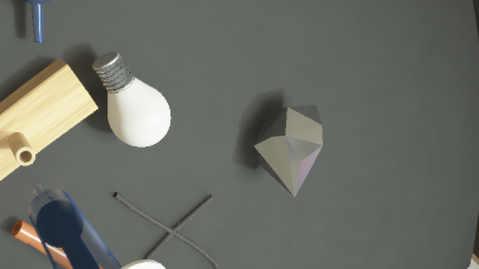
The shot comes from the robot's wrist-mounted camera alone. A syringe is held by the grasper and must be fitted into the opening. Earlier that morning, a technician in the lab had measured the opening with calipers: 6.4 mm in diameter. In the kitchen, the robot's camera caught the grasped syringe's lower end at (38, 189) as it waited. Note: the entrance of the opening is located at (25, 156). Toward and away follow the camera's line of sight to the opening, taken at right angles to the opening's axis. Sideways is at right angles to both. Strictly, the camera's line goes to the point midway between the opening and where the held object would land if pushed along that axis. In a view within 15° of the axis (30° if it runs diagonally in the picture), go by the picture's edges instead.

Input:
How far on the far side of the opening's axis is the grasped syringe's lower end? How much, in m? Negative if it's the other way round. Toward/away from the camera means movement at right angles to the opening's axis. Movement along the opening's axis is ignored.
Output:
0.0029
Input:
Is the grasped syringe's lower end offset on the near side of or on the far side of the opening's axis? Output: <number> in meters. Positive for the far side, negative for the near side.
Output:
0.0029
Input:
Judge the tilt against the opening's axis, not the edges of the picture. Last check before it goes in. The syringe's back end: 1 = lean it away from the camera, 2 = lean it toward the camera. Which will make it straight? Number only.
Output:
1
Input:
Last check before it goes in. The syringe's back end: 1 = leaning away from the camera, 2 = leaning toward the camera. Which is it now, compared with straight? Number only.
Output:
2
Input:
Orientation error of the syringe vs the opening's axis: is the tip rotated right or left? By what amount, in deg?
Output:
3° left
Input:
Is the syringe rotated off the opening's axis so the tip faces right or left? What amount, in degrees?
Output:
3° left
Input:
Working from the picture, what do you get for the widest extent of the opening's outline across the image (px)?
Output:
13
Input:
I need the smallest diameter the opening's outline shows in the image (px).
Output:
12
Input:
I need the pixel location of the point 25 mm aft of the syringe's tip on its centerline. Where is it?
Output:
(52, 212)
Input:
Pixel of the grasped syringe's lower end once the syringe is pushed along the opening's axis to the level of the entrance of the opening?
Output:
(24, 163)
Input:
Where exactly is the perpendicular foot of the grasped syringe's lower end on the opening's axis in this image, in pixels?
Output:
(39, 182)
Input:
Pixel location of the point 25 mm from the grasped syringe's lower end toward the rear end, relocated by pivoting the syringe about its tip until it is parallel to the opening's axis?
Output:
(51, 217)
